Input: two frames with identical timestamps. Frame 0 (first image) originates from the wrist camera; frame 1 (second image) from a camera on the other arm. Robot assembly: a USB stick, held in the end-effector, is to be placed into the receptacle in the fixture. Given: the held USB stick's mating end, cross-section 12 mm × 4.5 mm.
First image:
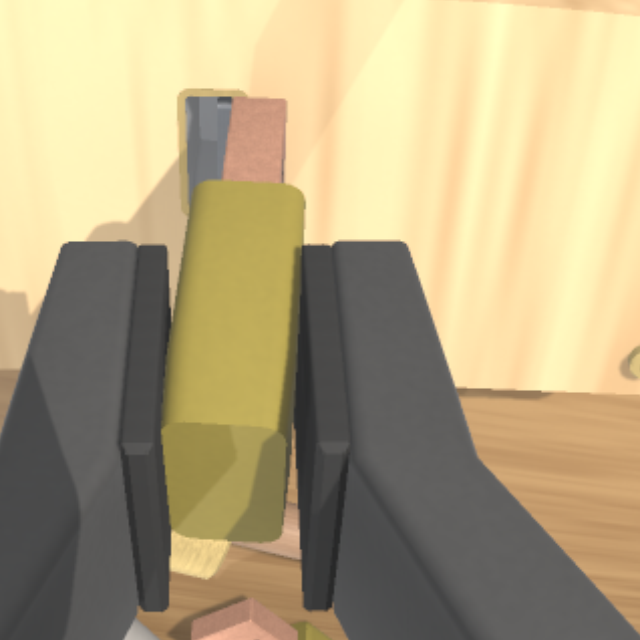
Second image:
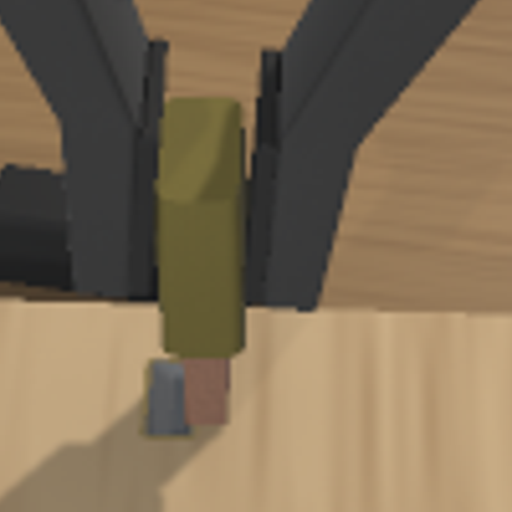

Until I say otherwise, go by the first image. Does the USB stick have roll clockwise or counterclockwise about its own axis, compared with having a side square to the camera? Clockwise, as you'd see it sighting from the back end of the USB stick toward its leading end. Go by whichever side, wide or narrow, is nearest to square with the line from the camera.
Counterclockwise
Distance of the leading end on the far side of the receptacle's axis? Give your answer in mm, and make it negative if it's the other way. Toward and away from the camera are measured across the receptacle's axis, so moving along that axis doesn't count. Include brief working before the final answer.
The first image: leading end at (259, 149), receptacle at (214, 156)
The second image: leading end at (208, 384), receptacle at (171, 398)
Let g be the gap along the axis, d the offset away from the first image's camera, and s the offset to the right in the first image
s ≈ 3.9 mm
In the first image it looks -1.1 mm out along the axis: 0.56 g + 0.83 d - 0.03 s = -1.1
In the second image it looks 1.5 mm out along the axis: 0.77 g - 0.64 d - 0.09 s = 1.5
Solving: g = 0.9 mm, d = -1.8 mm
Final answer: -1.8
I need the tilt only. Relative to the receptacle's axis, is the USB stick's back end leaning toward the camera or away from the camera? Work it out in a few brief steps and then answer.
If it were straight, the USB stick would be seen about 33° from end-on
It's seen about 41° from end-on
Its back end leans 41 - 33 = 8° away from the camera, so its leading end points toward the camera
Final answer: Away
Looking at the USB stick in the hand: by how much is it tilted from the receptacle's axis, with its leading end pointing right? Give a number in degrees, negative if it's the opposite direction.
1
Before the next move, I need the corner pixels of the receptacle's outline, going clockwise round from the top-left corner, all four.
(185, 95), (241, 97), (241, 212), (188, 211)
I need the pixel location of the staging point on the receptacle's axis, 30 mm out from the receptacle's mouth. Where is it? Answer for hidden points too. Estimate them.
(181, 403)
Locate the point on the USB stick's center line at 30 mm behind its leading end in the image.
(229, 438)
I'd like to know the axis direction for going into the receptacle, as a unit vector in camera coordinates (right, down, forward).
[0.06, -0.71, 0.71]
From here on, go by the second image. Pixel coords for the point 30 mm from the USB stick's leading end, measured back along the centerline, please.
(201, 178)
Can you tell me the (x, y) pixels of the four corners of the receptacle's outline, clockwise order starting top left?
(151, 361), (195, 362), (190, 436), (145, 435)
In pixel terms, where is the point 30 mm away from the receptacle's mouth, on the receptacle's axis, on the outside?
(169, 167)
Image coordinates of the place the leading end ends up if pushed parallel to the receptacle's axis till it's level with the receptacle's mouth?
(208, 391)
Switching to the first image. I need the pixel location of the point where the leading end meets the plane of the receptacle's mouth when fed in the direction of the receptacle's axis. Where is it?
(260, 143)
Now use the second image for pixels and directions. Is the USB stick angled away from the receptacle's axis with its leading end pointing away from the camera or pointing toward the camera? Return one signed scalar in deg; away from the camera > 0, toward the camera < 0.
8
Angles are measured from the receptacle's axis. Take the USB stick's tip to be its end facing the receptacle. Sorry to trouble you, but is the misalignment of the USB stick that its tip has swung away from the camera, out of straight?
Yes
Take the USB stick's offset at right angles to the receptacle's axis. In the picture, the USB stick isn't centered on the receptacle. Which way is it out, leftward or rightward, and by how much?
Rightward, 4.1 mm
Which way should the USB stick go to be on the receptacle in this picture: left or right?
left
